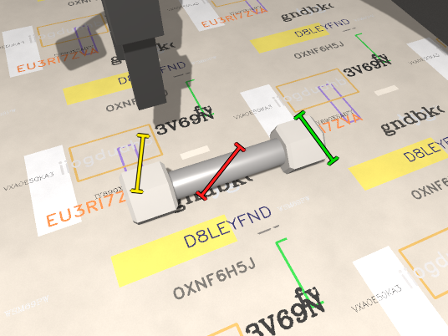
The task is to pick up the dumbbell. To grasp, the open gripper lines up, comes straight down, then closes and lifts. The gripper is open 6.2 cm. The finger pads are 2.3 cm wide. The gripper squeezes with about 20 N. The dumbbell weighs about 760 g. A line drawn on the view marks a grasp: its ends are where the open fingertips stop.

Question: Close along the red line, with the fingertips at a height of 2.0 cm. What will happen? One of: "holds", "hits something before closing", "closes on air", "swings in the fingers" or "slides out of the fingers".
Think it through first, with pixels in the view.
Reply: Open fingertips: (201, 195) and (239, 147)
Way in: a finger hits the dumbbell at (250, 146).
Answer: hits something before closing
